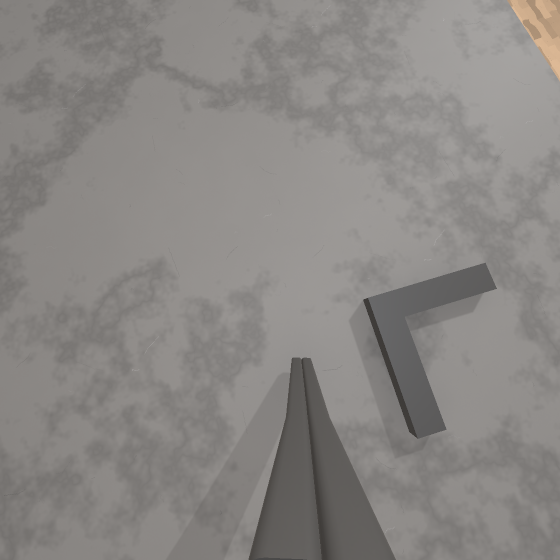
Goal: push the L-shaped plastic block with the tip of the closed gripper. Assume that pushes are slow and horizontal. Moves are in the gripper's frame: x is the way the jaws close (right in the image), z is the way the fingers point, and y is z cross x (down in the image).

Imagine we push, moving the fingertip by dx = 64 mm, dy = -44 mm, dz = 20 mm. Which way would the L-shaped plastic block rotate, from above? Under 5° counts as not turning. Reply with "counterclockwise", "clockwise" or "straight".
clockwise
